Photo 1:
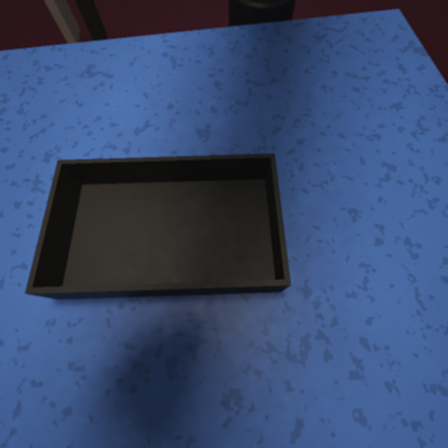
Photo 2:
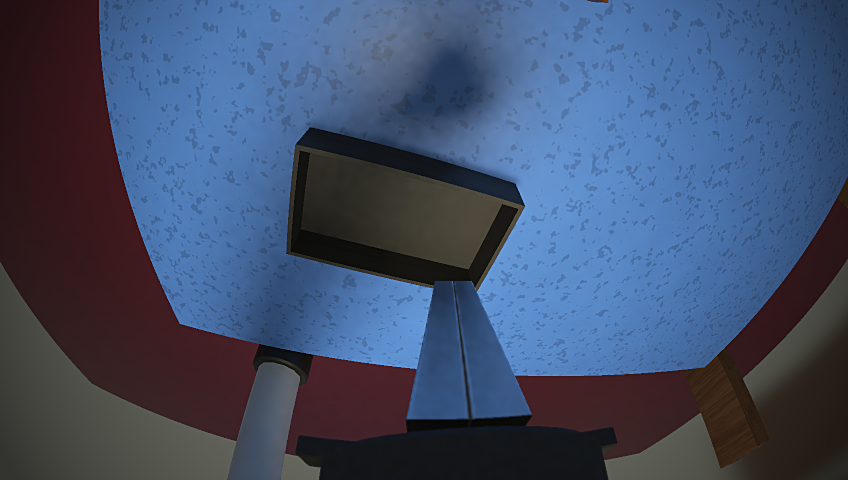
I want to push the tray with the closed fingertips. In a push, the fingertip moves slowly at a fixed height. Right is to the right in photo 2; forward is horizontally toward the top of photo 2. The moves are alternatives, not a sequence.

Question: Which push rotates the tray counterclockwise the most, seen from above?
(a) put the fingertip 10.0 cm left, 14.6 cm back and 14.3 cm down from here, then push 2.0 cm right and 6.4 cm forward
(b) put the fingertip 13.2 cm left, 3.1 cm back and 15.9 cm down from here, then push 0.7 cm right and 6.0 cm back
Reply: (b)

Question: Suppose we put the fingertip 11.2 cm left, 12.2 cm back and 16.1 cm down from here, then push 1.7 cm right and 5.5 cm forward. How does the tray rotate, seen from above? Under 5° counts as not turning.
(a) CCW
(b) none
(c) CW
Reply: c

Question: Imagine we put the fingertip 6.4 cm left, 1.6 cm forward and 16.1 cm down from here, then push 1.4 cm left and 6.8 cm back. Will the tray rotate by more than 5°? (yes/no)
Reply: yes

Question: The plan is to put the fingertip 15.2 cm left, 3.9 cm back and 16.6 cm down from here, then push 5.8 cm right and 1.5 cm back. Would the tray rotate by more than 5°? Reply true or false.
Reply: false

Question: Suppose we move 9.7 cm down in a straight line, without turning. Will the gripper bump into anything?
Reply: No.

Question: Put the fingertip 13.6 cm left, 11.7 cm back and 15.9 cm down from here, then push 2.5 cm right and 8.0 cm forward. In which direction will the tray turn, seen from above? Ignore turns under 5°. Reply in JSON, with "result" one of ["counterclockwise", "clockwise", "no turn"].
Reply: {"result": "clockwise"}

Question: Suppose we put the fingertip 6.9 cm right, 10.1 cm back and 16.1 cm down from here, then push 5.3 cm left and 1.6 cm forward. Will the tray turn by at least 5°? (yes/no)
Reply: no

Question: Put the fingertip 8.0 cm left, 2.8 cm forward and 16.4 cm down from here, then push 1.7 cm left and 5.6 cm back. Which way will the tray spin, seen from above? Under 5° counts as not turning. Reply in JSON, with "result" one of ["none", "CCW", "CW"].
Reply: {"result": "CCW"}

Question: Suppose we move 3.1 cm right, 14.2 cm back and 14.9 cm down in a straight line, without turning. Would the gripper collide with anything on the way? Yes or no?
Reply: Yes

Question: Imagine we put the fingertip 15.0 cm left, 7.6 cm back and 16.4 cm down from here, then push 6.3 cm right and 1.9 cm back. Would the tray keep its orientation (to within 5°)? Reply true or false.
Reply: false

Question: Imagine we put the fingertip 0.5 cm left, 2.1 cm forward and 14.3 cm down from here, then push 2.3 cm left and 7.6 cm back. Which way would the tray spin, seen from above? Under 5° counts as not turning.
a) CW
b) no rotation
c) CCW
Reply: b

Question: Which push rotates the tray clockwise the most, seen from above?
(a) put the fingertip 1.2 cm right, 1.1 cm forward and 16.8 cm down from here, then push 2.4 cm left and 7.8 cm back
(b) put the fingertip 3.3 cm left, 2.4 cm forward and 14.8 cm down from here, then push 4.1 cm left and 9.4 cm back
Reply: (a)

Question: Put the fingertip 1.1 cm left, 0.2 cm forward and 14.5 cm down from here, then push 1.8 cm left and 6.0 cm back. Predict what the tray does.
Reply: It slides along with almost no turn.
